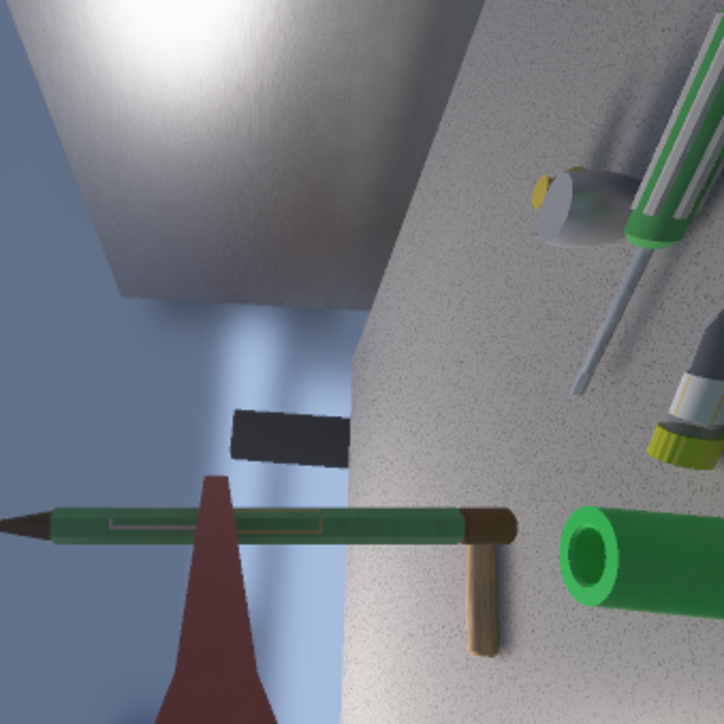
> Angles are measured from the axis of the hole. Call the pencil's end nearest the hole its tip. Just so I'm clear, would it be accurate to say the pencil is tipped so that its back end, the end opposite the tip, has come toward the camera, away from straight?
Yes
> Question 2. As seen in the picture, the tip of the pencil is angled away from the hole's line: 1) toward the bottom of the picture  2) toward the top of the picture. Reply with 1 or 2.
2
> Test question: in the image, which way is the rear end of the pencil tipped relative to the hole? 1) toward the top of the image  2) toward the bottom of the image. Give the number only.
2
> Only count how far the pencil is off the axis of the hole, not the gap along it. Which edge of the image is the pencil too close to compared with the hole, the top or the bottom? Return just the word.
top
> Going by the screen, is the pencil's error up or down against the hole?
The error is up on the screen.
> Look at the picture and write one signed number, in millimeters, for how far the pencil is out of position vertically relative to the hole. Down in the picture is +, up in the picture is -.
-4.8 mm
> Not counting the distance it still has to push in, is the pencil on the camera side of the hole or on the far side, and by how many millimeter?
On the far side, 8.3 mm.
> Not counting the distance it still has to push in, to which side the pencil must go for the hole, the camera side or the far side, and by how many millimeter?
To the camera side, 8.3 mm.
